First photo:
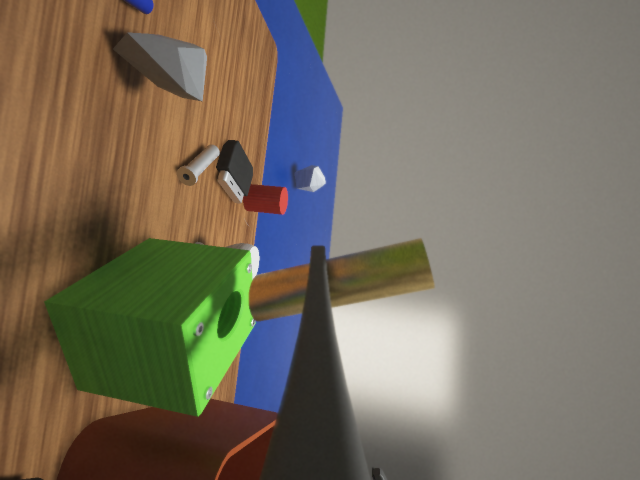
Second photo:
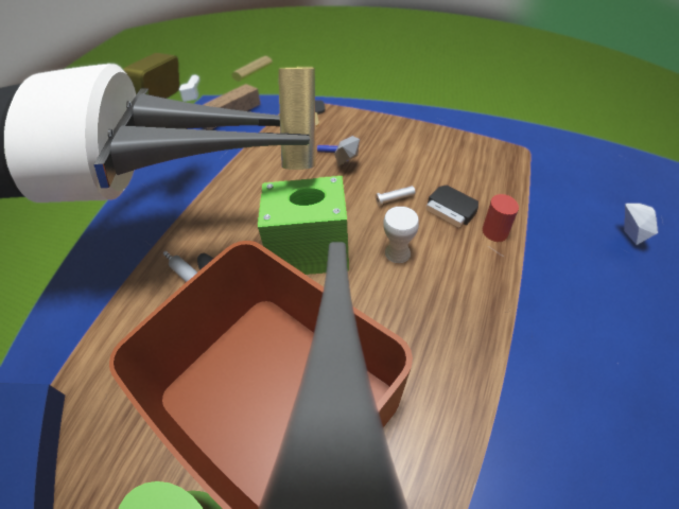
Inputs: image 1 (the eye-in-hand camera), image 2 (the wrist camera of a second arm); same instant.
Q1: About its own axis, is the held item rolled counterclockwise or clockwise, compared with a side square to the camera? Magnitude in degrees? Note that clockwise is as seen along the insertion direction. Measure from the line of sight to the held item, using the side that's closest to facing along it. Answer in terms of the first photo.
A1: Counterclockwise, 32°
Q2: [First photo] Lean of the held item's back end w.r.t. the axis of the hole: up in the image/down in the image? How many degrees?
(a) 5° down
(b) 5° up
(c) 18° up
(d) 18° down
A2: c
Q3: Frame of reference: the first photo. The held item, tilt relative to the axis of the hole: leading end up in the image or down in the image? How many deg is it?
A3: Down, 18°
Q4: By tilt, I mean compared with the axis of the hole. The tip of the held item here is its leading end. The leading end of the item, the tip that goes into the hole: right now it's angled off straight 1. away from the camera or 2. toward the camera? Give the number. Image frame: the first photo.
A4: 1
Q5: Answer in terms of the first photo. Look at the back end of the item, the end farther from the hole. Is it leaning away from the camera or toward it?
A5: Toward it
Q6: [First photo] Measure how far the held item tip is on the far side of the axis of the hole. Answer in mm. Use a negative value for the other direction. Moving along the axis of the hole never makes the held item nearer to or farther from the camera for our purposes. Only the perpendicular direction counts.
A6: -10.5
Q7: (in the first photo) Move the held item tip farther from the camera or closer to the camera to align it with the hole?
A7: Farther
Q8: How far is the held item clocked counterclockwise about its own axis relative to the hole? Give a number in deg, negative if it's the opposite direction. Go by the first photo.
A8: 4
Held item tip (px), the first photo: (259, 297)
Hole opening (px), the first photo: (231, 314)
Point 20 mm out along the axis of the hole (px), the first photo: (281, 322)
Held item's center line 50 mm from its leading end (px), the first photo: (399, 268)
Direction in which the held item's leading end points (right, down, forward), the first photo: [-0.95, 0.23, 0.23]
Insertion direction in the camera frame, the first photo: [-0.98, -0.11, 0.18]
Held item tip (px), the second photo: (298, 166)
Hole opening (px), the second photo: (306, 195)
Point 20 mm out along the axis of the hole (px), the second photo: (303, 169)
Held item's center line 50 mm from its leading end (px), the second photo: (297, 83)
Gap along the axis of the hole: 13.4 mm
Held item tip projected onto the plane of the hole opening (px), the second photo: (301, 183)
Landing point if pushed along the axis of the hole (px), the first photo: (224, 291)
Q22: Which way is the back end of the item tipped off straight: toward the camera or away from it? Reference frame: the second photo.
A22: The back end is tipped away from the camera.
